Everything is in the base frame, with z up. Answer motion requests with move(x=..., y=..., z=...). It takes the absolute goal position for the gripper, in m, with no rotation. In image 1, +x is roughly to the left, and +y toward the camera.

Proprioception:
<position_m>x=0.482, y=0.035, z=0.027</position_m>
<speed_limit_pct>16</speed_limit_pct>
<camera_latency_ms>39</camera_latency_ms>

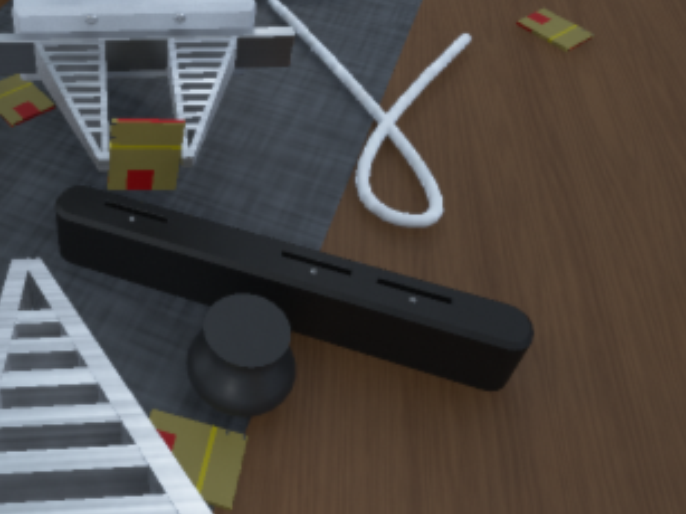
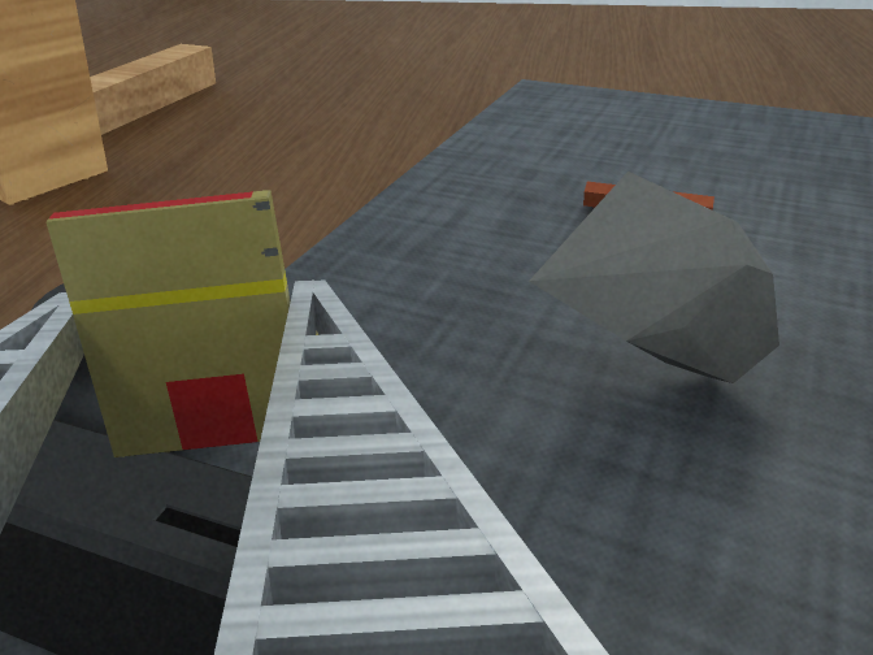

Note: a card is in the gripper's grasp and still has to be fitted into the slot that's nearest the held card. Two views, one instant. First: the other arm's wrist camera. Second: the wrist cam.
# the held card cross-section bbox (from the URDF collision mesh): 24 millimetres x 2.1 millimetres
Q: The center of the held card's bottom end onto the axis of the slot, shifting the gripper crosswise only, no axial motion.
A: move(x=0.484, y=0.033, z=0.027)
